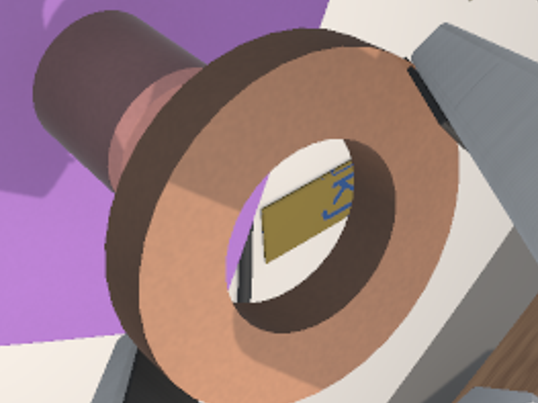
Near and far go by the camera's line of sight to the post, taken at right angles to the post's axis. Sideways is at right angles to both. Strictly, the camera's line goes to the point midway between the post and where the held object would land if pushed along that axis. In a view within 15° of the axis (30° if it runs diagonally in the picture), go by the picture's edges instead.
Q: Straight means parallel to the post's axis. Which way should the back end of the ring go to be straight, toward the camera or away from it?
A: Away from the camera, by 7°.

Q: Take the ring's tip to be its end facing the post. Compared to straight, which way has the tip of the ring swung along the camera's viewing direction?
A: Away from the camera

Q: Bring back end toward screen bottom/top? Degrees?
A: Toward screen bottom, 2°

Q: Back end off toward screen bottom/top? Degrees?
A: Toward screen top, 2°

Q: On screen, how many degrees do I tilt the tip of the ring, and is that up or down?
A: 2°, up
